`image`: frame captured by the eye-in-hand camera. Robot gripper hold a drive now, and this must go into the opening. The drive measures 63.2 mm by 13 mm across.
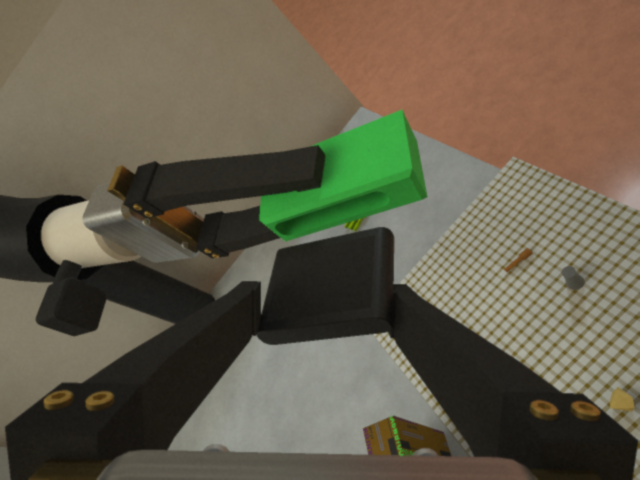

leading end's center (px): (332,245)
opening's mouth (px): (329,215)
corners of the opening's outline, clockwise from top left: (270,225), (382,188), (392,203), (284,237)
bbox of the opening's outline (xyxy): [270, 188, 392, 237]
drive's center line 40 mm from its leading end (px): (323,314)
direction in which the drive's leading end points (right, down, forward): [0.12, -0.76, 0.64]
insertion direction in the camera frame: [-0.02, -0.86, 0.51]
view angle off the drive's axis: 51°
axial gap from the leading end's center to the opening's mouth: 16.9 mm
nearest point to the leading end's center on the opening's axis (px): (330,242)
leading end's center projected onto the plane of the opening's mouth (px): (331,217)
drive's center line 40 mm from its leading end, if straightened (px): (335,321)
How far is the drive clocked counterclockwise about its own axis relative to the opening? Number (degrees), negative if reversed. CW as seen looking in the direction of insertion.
-2
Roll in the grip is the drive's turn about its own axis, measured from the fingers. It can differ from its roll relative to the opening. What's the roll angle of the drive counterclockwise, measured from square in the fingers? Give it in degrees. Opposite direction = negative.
+26
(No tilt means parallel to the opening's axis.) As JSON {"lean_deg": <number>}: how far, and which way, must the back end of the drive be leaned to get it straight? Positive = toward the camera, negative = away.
{"lean_deg": -10}
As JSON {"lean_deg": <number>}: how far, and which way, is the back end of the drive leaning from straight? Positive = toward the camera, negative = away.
{"lean_deg": 10}
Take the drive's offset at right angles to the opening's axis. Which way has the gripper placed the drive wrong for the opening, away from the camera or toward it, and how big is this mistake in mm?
Away from the camera, 2.6 mm.
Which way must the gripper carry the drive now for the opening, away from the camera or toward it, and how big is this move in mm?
Toward the camera, 2.6 mm.
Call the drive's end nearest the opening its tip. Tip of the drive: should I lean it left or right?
Left.
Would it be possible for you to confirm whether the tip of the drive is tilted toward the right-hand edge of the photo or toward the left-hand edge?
It is tilted toward the right-hand edge.
